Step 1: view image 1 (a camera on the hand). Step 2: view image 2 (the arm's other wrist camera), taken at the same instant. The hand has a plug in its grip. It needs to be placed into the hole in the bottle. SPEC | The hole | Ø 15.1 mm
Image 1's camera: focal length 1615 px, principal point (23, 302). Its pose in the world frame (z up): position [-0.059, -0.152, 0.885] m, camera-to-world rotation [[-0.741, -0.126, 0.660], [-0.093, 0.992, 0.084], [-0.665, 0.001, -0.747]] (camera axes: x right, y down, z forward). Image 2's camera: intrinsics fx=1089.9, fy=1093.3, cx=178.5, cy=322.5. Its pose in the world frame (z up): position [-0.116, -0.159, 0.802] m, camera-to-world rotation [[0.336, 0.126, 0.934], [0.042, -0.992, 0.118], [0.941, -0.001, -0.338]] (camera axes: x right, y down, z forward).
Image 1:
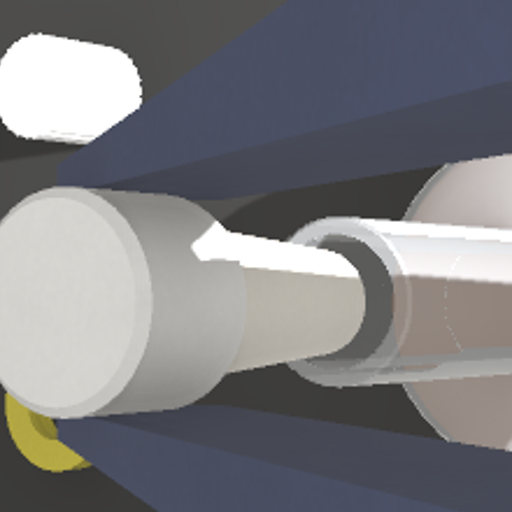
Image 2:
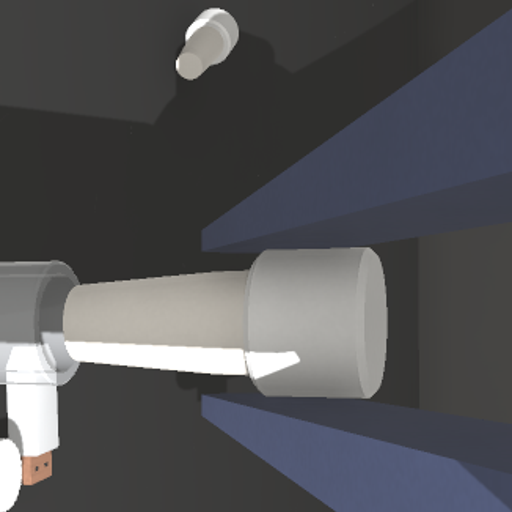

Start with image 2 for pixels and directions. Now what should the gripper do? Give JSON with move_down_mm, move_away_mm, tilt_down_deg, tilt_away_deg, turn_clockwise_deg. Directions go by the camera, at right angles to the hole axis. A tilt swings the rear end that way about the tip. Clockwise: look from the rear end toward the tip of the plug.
{"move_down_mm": 0.0, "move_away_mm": 0.0, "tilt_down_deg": 0, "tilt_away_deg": 0, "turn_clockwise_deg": 0}
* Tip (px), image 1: (318, 302)
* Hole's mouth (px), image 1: (333, 301)
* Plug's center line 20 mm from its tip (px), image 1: (213, 302)
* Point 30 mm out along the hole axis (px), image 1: (172, 302)
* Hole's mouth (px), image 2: (61, 323)
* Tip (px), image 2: (79, 323)
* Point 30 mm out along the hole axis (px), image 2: (251, 323)
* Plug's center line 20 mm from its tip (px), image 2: (204, 323)
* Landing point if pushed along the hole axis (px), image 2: (61, 323)
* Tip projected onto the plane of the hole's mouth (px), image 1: (333, 302)
